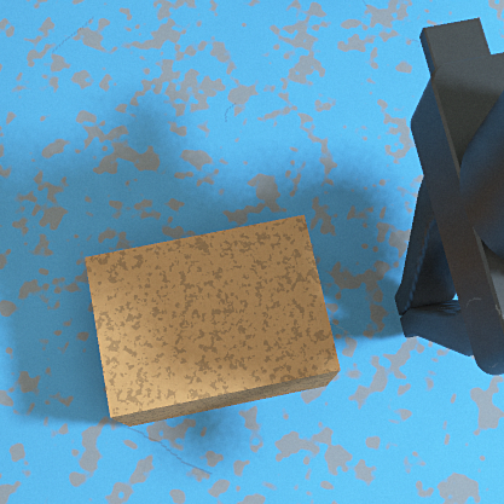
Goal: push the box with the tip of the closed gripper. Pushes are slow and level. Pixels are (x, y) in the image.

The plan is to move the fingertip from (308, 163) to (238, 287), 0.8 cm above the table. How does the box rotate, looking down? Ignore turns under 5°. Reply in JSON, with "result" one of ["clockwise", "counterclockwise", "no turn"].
{"result": "clockwise"}
